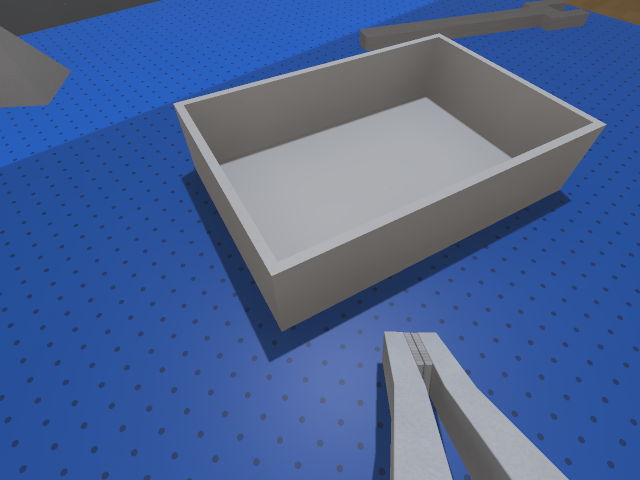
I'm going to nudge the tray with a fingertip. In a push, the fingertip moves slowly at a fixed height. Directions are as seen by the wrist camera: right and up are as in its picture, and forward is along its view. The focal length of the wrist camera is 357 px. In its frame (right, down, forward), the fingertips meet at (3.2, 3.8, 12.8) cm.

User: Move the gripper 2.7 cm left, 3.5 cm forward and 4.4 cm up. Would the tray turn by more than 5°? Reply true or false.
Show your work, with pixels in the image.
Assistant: The push goes from (408, 346) to (330, 227).
In the image, it goes mostly up.
The center of mass is at (376, 159).
The push's line passes left of the center of mass.
Pushing up, left of the center of mass, turns it clockwise.
Answer: true

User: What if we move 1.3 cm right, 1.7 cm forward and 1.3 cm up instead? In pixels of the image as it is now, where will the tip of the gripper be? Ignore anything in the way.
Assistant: (431, 302)

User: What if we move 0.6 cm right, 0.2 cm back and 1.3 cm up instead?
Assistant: (428, 312)

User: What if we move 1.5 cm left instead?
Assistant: (368, 346)
